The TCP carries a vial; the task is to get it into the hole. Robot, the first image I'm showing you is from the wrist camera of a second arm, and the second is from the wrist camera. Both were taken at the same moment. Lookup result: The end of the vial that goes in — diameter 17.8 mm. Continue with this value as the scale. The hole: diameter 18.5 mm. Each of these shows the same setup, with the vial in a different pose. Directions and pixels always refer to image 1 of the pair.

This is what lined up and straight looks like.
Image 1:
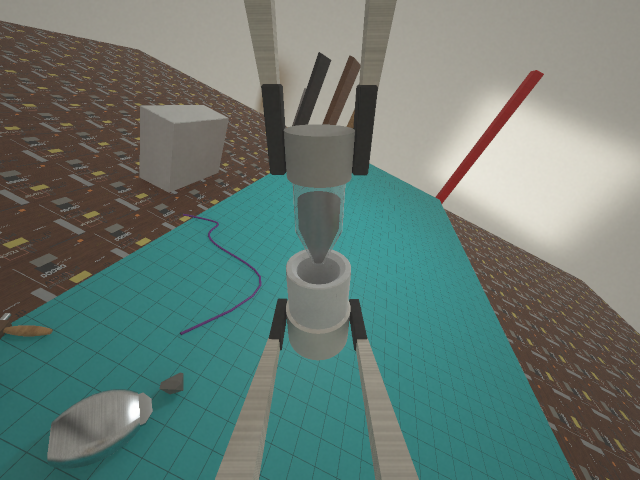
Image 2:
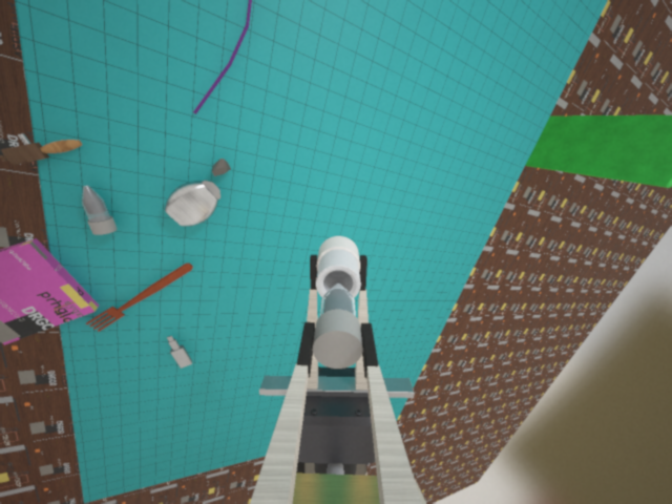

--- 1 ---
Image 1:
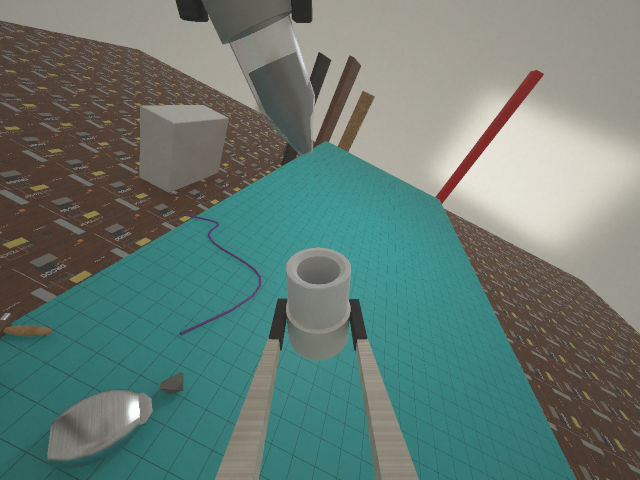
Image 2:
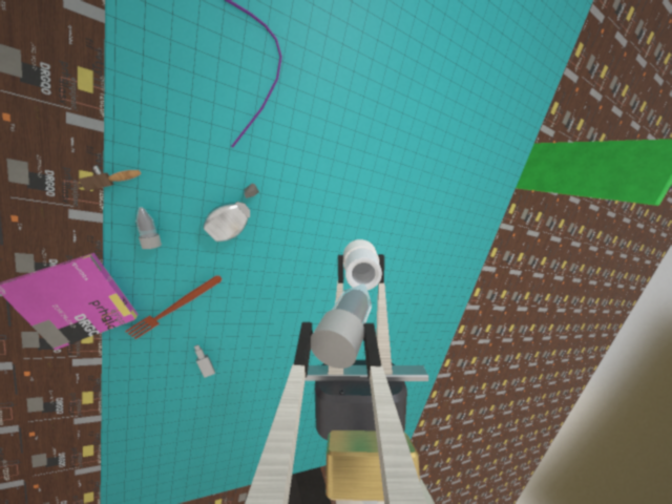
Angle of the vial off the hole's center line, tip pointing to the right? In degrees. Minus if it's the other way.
+20

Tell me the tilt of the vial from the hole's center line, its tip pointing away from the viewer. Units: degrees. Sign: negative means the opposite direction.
+7

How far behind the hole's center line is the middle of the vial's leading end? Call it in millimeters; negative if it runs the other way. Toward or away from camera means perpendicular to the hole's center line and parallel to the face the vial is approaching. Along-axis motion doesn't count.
+11.0

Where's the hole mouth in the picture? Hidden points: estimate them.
x=318, y=265

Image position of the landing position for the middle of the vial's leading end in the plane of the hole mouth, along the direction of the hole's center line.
x=308, y=250

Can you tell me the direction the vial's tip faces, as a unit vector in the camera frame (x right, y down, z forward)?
[0.33, 0.72, 0.61]

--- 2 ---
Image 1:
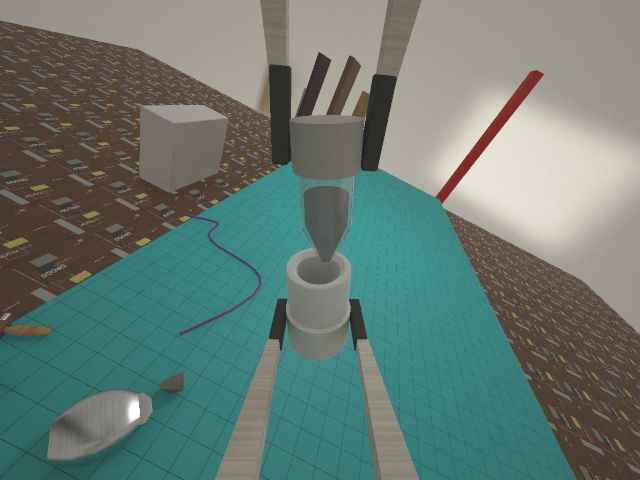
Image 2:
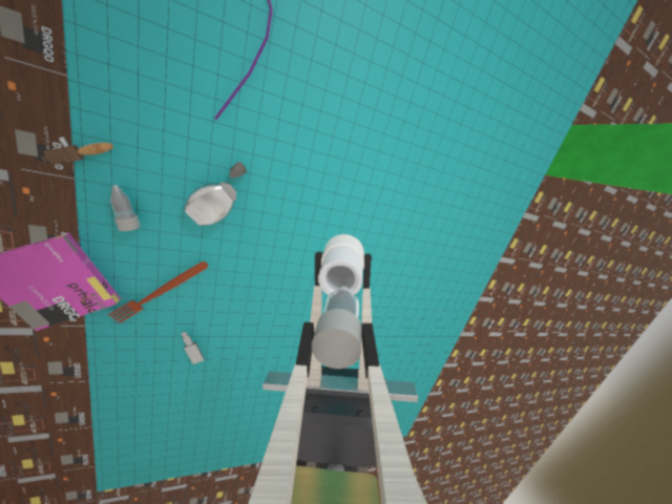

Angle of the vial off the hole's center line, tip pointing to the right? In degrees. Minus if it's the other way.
+1

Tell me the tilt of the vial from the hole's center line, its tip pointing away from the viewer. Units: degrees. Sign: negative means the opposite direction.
-1

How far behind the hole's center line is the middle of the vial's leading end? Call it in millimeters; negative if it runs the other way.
-3.2

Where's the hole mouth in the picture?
x=318, y=265

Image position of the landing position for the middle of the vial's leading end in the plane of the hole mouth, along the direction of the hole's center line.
x=325, y=270

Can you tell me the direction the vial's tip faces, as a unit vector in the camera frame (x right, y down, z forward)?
[0.01, 0.85, 0.53]
